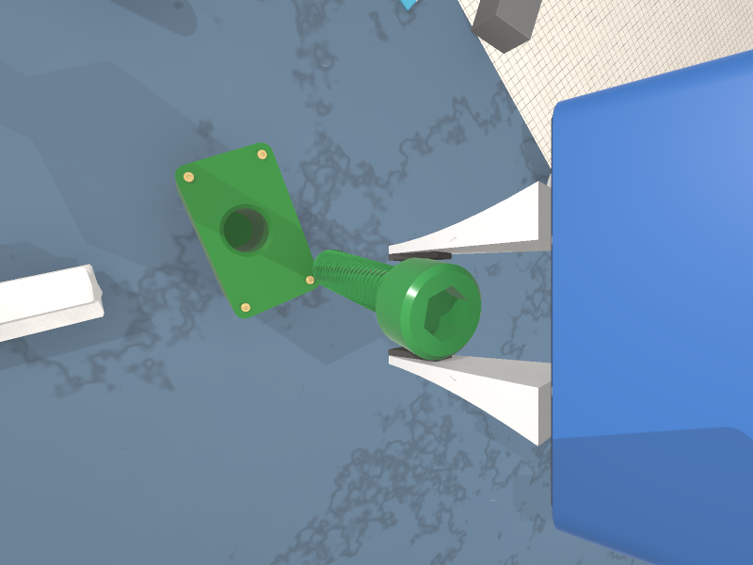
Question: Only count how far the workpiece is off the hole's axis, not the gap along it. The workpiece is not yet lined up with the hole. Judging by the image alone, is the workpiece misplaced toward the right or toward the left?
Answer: Toward the right

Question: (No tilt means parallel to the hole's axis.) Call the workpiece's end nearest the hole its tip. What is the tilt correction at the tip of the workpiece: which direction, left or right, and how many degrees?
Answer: Right, 3.0°

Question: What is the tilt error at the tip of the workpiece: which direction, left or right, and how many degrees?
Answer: Left, 3.0°

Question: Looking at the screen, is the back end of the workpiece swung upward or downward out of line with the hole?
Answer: downward

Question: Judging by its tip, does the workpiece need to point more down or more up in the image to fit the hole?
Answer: down

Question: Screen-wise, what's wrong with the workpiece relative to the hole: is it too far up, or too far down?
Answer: It's too far down on the screen.
